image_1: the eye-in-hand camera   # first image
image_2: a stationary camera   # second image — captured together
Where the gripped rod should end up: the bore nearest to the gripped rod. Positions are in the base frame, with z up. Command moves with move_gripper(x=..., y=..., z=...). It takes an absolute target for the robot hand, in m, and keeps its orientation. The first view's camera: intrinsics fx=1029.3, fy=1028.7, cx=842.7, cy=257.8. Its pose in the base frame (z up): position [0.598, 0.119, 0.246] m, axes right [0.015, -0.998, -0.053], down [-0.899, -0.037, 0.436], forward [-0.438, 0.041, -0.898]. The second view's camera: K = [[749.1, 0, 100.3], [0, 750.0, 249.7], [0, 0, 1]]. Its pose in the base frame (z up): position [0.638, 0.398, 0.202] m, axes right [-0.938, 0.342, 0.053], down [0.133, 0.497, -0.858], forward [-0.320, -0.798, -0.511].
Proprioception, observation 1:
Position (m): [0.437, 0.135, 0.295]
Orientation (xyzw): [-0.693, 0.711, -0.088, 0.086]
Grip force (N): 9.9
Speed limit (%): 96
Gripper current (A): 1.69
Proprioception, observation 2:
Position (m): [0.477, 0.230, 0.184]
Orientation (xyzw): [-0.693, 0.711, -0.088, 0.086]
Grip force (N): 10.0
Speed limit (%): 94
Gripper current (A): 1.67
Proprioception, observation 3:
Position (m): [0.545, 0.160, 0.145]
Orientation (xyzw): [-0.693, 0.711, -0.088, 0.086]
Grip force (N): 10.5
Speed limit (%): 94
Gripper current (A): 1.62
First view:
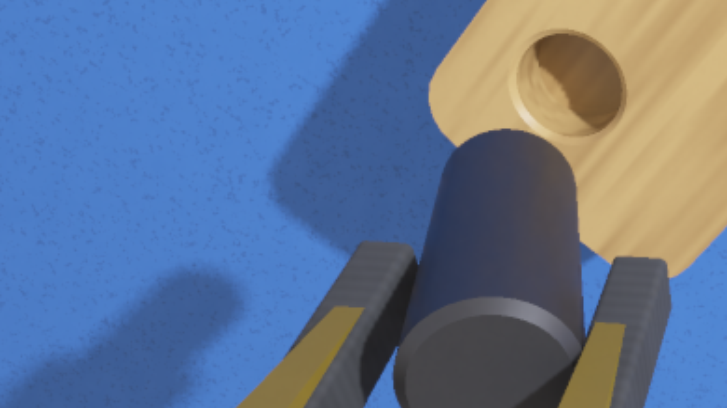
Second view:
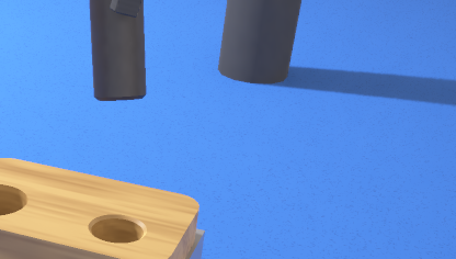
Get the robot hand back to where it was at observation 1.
move_gripper(x=0.437, y=0.135, z=0.295)

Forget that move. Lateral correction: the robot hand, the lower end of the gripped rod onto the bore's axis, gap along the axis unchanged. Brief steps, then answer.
Now at [0.545, 0.160, 0.145]
Move by [0.000, 0.006, 0.000]
x: 0.545 + 0.000 = 0.545
y: 0.160 + 0.006 = 0.166
z: 0.145 + 0.000 = 0.145
=> move_gripper(x=0.545, y=0.166, z=0.145)
